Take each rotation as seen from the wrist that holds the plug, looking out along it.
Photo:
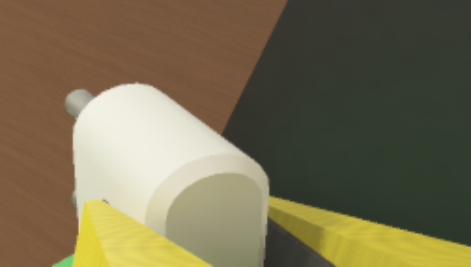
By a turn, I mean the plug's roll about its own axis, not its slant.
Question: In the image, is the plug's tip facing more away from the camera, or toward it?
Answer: Away

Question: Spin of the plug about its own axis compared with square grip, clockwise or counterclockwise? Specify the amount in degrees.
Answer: Counterclockwise, 13°
